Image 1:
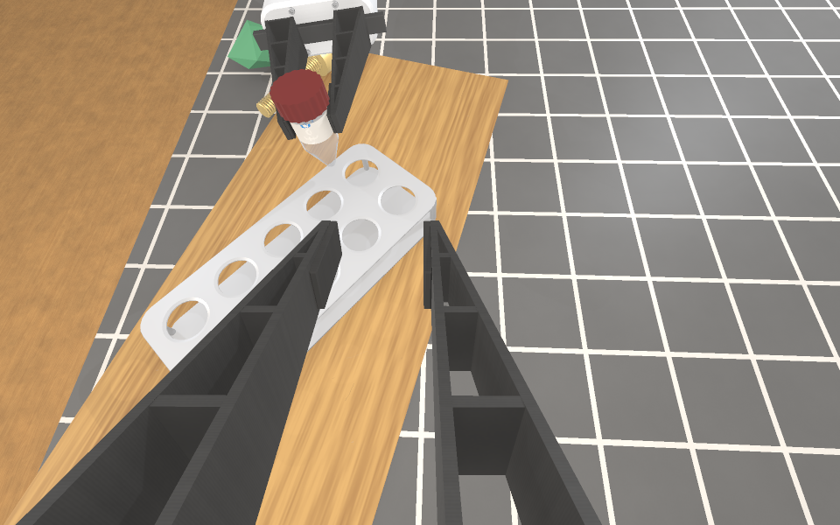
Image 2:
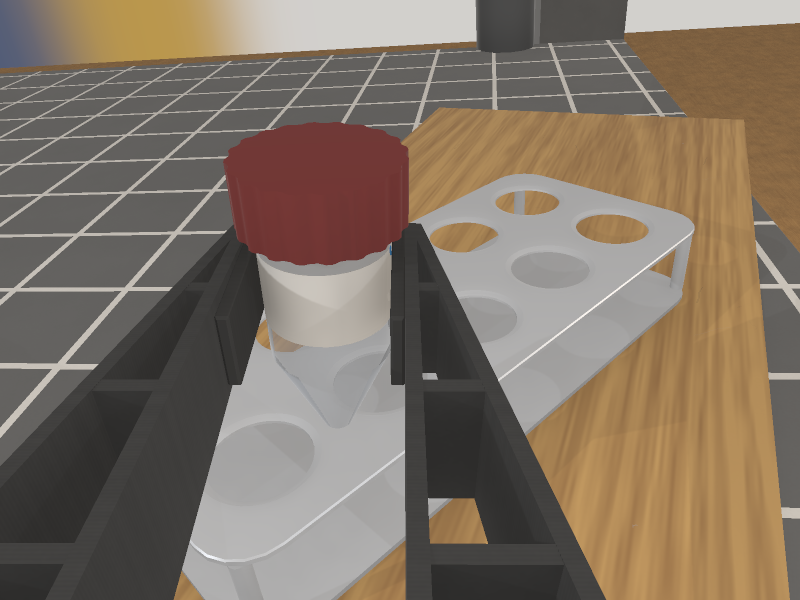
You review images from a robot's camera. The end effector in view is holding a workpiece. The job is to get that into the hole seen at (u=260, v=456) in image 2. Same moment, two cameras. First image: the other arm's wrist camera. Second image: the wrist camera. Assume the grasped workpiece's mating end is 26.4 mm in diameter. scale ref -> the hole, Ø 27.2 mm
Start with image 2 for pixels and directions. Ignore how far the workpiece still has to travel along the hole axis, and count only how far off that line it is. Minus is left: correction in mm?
-20.3 mm
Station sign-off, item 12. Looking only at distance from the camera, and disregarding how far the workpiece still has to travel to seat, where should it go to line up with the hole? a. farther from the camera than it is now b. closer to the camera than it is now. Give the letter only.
a
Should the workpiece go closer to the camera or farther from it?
Farther
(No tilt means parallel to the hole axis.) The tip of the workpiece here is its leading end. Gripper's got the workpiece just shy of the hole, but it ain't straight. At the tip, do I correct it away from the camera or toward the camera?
Toward
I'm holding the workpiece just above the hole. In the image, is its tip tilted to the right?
No
